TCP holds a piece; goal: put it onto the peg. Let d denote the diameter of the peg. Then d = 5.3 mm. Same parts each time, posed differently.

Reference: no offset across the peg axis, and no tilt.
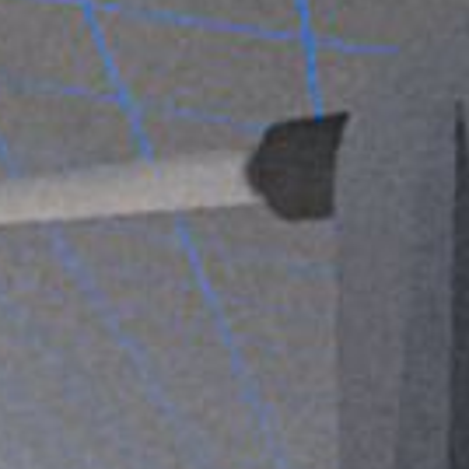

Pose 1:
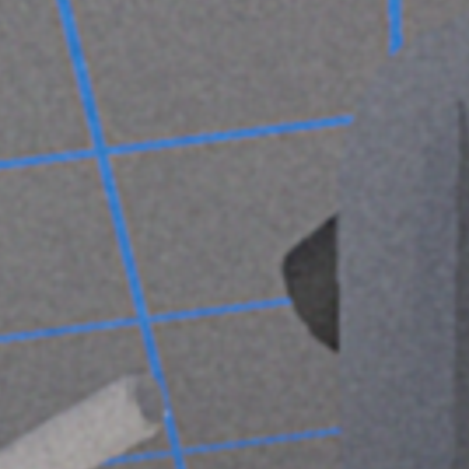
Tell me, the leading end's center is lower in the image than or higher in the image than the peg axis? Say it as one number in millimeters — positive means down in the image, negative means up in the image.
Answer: 0.0

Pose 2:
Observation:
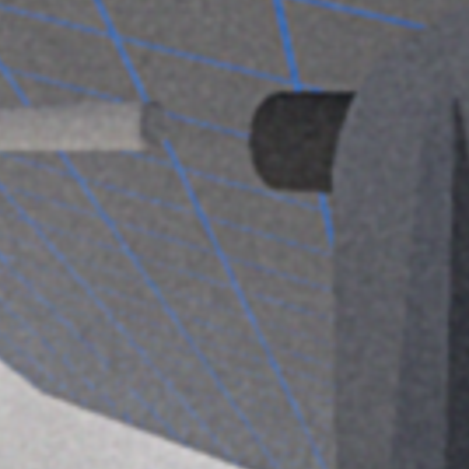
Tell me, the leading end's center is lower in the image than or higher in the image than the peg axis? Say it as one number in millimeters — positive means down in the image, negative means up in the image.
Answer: +1.5

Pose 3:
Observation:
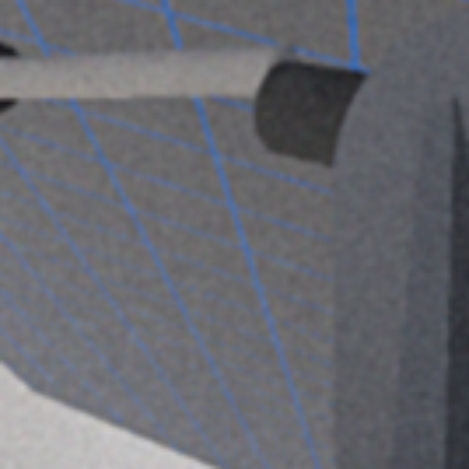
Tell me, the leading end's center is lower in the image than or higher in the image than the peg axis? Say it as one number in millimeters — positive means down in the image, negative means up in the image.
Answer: +3.7

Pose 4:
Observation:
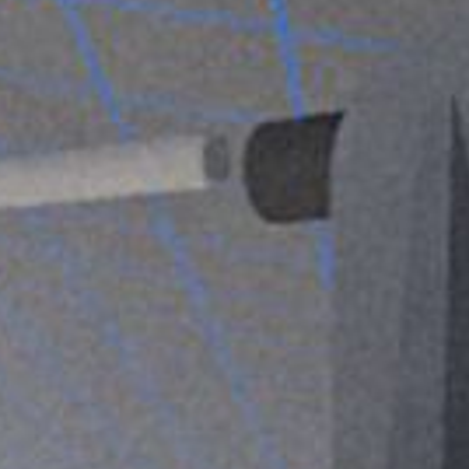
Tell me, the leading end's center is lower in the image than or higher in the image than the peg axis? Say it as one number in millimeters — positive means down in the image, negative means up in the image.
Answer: +1.9

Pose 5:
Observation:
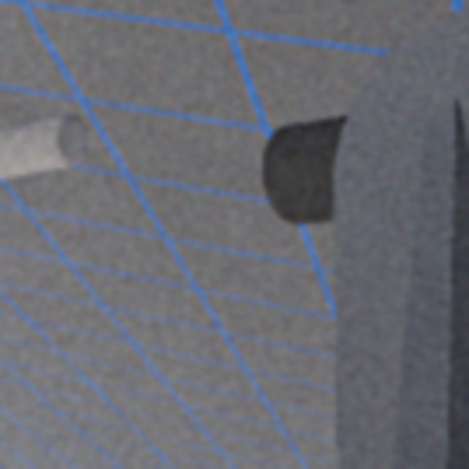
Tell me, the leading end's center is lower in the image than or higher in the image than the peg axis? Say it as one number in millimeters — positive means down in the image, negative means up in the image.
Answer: +7.1

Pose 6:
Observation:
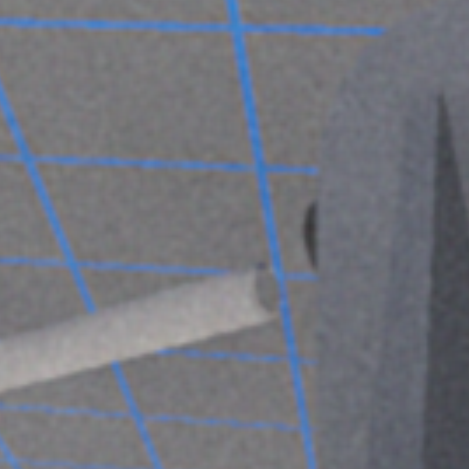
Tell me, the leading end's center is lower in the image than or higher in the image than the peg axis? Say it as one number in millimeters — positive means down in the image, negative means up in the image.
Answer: -2.2
